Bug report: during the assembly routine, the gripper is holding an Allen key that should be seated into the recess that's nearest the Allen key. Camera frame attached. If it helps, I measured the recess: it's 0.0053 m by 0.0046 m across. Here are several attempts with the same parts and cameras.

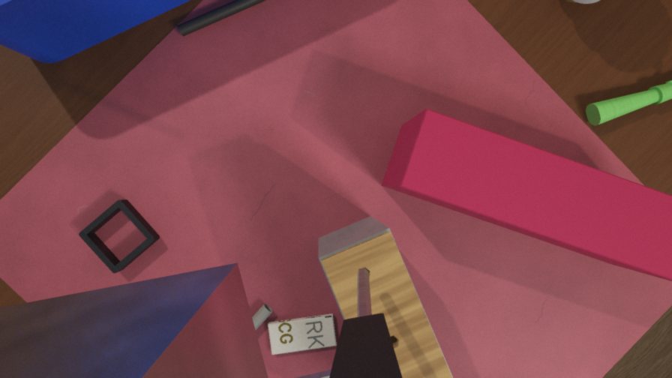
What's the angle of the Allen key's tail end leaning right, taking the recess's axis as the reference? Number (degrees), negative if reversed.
-3

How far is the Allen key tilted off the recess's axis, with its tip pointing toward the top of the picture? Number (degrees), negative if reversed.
15

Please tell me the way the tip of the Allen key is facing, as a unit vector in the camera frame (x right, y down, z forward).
[0.05, -0.18, 0.98]

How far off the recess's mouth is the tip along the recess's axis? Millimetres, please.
Unclear when looking along the axis: about 8 to 26 mm. A side view would settle it.

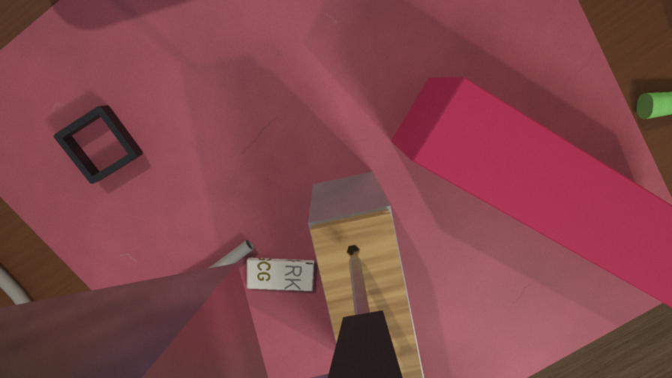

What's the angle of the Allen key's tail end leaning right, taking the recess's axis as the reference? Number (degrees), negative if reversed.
0

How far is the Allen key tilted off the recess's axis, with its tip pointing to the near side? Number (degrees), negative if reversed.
6

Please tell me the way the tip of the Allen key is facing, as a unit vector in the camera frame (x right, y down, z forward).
[-0.02, -0.27, 0.96]

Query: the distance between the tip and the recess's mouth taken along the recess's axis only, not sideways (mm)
5.9

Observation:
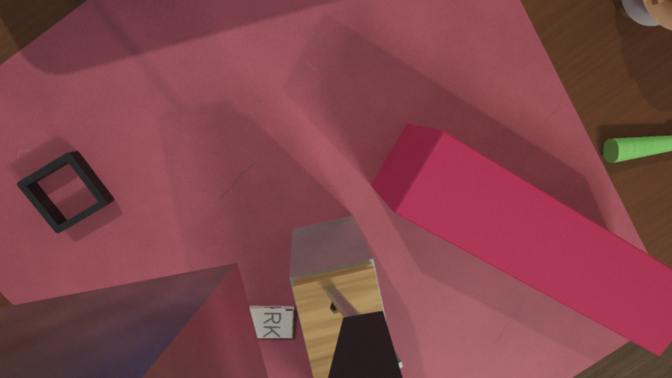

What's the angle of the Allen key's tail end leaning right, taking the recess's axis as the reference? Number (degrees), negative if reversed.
10

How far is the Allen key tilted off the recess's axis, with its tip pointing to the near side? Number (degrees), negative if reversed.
-4

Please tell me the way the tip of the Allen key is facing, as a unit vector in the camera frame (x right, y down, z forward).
[-0.23, -0.02, 0.97]

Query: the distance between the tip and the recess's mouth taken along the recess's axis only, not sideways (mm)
0.5

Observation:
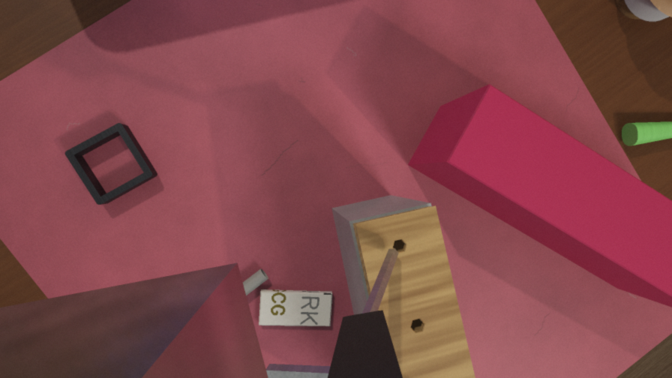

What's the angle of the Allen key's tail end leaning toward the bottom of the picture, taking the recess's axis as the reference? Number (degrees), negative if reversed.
31

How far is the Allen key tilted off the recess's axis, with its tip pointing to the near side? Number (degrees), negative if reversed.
-17

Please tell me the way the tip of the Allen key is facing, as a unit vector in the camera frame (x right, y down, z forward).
[0.32, -0.35, 0.88]

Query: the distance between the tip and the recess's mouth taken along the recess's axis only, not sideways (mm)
3.2

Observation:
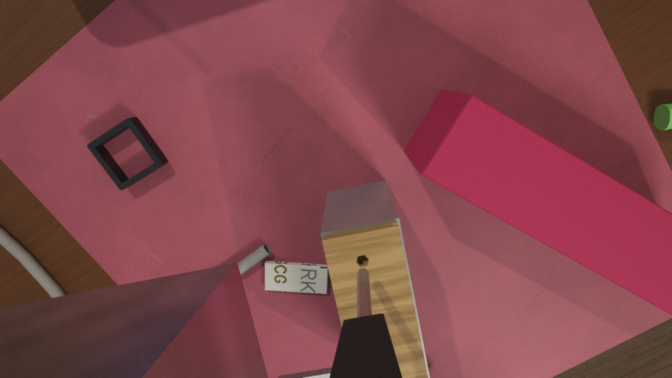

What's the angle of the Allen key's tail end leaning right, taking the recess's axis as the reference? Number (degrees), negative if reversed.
0

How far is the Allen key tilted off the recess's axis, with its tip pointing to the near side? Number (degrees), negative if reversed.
0

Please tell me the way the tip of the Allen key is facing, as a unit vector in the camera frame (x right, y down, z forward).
[0.05, -0.18, 0.98]

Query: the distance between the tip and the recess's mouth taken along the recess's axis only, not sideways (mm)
12.4

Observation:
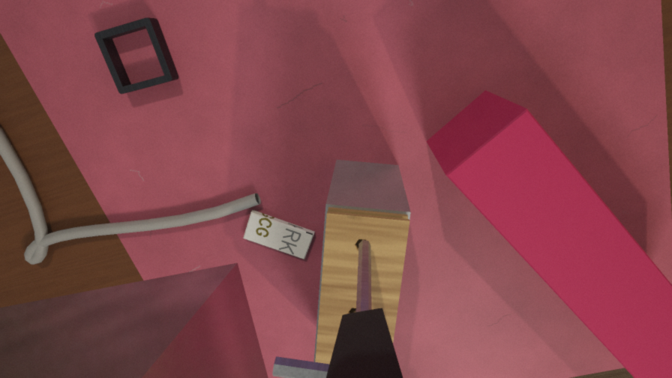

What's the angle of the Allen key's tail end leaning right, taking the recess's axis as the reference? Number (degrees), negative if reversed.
-1

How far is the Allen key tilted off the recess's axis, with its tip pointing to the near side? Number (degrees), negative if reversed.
8

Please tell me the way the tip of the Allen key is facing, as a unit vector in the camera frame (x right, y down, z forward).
[0.08, -0.40, 0.91]

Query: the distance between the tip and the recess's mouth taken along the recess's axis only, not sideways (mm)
6.9

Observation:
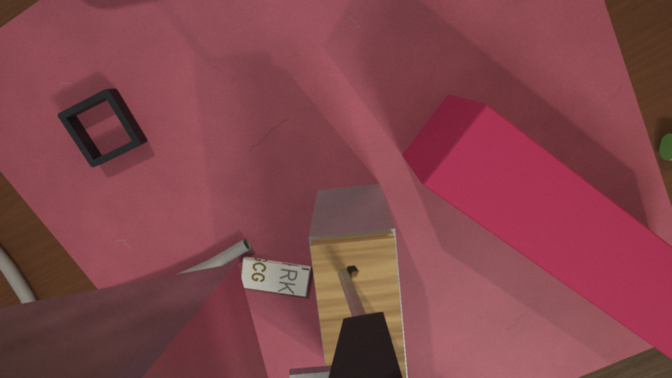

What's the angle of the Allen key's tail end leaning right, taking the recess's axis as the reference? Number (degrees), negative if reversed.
9

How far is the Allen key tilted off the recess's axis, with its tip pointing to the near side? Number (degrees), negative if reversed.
-1

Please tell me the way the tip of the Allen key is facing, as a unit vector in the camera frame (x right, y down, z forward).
[-0.13, -0.17, 0.98]

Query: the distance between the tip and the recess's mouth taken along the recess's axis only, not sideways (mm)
0.4

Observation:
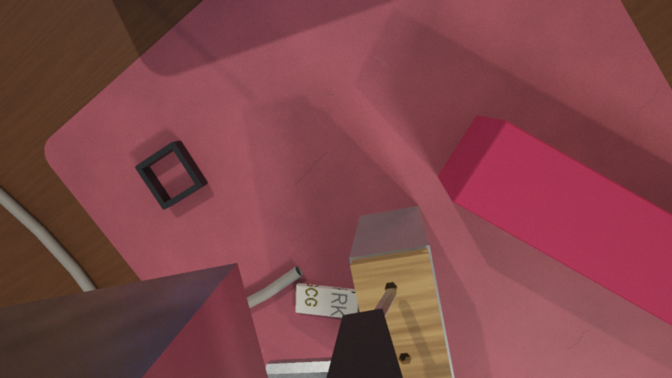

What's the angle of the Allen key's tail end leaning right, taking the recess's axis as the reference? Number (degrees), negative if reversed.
-9

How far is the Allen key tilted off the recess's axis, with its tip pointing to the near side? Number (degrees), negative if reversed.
-4

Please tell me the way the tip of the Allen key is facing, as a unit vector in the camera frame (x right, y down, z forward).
[0.30, -0.03, 0.95]

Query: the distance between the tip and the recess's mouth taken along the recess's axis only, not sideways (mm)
10.3
